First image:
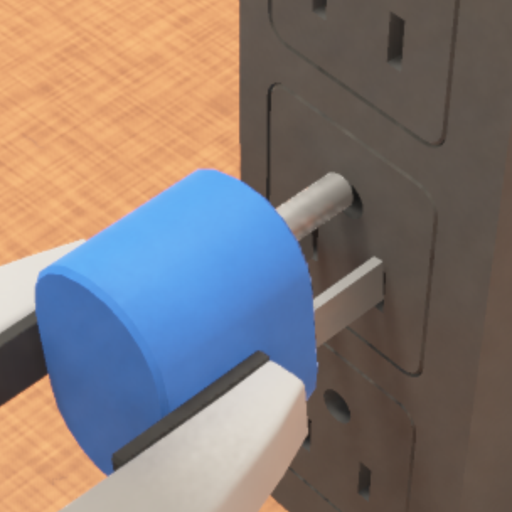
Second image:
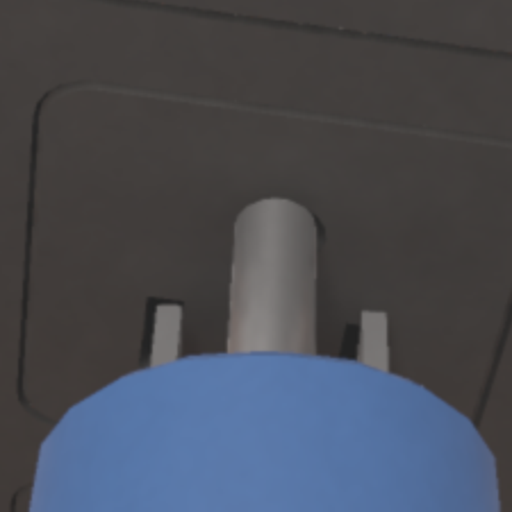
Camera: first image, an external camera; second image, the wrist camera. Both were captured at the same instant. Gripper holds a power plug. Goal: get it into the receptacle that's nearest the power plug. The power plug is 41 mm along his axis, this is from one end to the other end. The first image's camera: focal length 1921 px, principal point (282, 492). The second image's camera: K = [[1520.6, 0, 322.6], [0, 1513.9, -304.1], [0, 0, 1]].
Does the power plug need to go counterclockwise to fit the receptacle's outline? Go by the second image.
No
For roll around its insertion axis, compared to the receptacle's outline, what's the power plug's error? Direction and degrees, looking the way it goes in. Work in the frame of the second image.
Counterclockwise 5°
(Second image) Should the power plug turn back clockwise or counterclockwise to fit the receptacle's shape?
clockwise
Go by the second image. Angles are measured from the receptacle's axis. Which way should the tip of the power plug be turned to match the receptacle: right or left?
Right
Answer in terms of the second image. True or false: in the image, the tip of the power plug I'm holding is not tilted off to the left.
False
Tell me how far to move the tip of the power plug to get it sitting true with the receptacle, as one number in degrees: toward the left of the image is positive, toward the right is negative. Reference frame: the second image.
-3°
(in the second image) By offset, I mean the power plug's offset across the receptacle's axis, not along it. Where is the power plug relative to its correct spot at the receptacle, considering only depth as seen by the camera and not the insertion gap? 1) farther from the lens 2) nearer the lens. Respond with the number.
2
